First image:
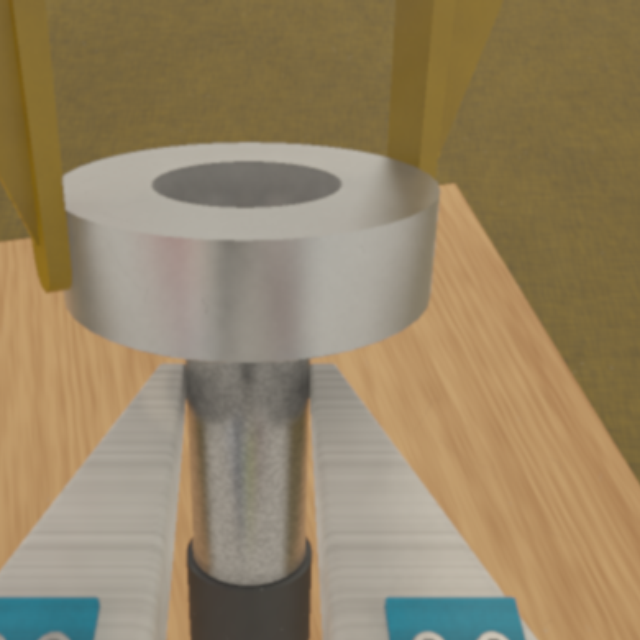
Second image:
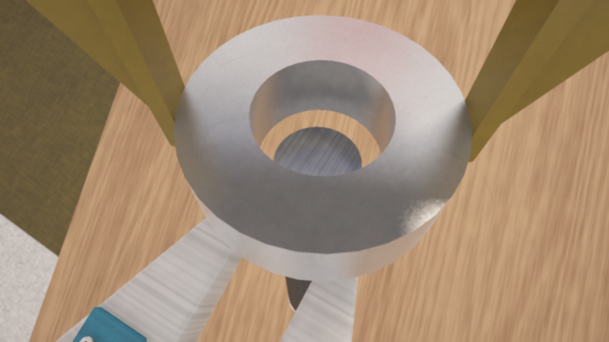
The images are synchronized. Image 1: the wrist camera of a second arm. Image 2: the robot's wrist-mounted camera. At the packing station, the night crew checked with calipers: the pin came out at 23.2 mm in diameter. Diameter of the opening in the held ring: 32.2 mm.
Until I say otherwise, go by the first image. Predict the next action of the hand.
It's lined up and straight, so push it straight on.
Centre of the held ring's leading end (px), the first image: (247, 286)
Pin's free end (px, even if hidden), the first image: (247, 291)
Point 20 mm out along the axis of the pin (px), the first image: (246, 179)
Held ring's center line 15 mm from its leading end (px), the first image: (247, 203)
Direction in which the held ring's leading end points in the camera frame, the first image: [0.00, 0.89, 0.45]
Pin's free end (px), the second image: (317, 162)
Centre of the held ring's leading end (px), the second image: (319, 158)
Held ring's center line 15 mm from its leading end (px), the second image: (321, 123)
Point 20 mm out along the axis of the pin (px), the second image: (319, 114)
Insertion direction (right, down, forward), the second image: [0.00, 0.50, 0.87]
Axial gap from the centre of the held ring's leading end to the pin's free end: 0.6 mm
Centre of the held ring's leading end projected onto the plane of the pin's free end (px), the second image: (319, 159)
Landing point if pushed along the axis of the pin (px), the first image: (247, 289)

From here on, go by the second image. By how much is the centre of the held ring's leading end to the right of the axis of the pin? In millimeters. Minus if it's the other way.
+0.5
